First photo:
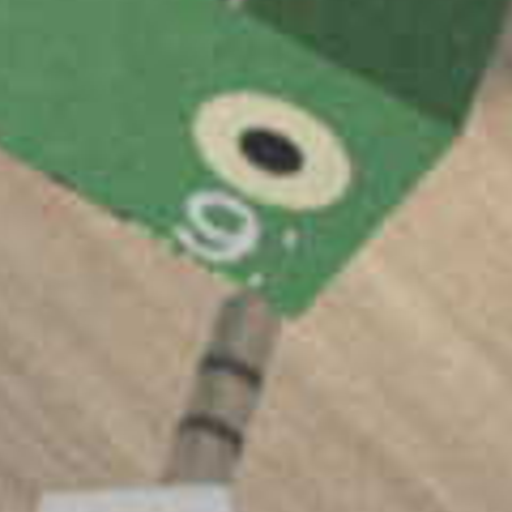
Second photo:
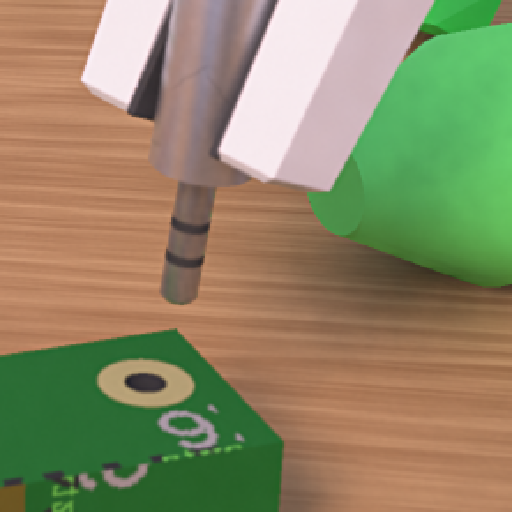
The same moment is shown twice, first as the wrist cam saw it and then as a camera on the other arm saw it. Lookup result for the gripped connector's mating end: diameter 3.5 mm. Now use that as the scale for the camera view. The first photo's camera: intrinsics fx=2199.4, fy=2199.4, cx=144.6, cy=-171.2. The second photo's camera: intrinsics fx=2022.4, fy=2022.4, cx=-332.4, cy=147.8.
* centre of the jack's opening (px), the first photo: [271, 151]
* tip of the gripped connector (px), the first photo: [253, 304]
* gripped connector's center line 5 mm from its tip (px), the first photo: [226, 386]
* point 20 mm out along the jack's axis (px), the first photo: [134, 449]
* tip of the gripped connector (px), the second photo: [177, 298]
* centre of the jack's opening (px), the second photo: [145, 383]
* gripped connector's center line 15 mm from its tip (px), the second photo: [202, 154]
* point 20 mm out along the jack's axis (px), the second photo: [154, 193]
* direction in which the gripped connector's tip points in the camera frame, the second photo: [-0.05, 0.91, 0.41]
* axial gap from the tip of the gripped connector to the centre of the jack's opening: 8.9 mm
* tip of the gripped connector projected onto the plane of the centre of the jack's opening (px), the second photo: [172, 381]
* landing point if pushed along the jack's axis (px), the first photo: [308, 179]
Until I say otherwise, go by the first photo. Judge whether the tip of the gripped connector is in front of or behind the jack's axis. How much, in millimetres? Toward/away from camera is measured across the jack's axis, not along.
0.8 mm behind
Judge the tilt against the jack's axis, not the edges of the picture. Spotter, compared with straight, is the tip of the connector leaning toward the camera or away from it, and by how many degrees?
Toward the camera, 3.5°
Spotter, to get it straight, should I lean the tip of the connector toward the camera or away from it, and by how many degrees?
Away from the camera, 3.5°
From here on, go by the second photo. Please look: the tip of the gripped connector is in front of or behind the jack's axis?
behind
